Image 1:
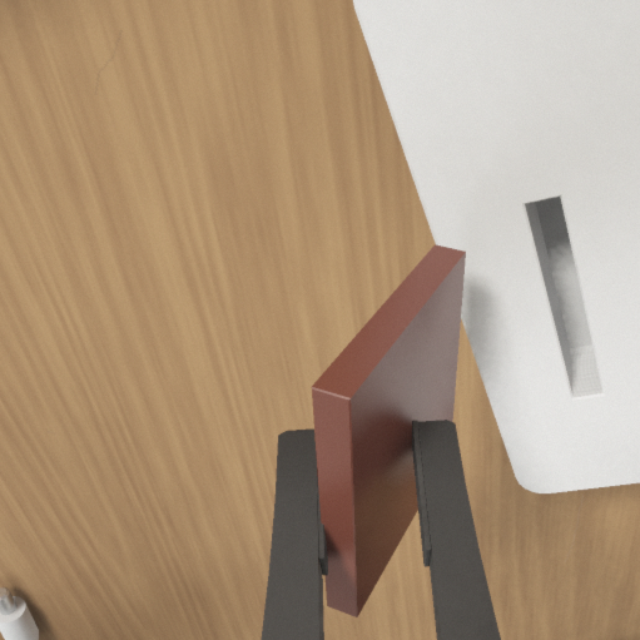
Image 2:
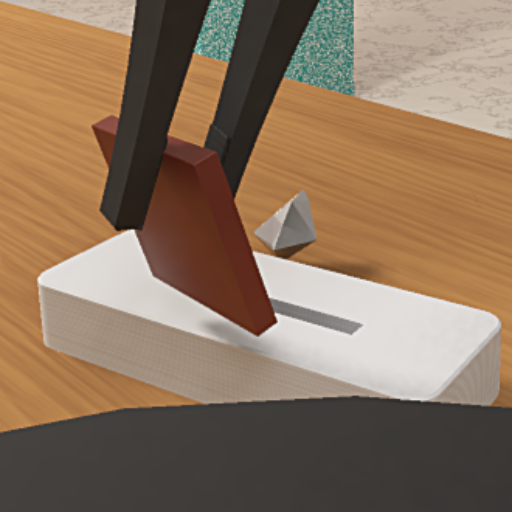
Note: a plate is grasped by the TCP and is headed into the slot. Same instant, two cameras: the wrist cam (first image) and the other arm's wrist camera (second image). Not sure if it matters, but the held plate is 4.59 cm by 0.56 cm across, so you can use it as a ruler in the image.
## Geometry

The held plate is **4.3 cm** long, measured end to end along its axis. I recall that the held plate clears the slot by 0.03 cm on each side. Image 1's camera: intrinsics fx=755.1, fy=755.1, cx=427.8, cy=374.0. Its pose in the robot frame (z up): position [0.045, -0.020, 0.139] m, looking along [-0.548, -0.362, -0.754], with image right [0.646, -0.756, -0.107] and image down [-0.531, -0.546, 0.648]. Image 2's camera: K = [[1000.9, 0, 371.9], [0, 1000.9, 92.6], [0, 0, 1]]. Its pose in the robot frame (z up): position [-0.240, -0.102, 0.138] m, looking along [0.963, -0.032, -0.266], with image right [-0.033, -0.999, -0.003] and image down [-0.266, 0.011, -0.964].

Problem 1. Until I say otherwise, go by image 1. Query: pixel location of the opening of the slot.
[567, 308]
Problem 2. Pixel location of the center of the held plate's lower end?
[443, 357]
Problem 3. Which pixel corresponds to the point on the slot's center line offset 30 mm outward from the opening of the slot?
[573, 416]
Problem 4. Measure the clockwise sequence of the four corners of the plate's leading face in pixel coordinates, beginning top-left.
[435, 243], [466, 251], [450, 451], [425, 444]
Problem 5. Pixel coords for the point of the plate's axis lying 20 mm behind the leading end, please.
[400, 422]
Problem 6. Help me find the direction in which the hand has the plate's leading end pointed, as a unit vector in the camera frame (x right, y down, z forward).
[0.38, -0.55, 0.74]
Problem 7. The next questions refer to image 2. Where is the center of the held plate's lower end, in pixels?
[211, 298]
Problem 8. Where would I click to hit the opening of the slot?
[278, 305]
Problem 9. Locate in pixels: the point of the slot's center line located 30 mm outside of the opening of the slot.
[275, 194]
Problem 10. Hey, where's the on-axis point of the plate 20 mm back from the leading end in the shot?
[183, 226]
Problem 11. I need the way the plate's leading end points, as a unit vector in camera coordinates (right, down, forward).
[0.25, 0.89, 0.39]
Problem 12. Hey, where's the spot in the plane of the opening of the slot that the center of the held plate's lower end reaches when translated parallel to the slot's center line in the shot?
[213, 343]
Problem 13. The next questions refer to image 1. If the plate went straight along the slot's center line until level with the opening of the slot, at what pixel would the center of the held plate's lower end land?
[449, 320]
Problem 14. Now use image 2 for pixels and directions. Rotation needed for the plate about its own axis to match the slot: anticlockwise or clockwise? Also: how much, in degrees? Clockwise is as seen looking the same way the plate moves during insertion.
19° anticlockwise
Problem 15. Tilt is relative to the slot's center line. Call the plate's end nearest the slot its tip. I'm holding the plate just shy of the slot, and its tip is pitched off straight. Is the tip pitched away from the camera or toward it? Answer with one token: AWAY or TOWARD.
AWAY
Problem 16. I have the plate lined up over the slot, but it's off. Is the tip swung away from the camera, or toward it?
Away from the camera.
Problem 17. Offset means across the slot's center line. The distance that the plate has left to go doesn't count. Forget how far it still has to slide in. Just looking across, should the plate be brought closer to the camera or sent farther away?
farther away
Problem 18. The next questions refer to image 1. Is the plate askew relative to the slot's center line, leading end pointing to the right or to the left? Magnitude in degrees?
16° right
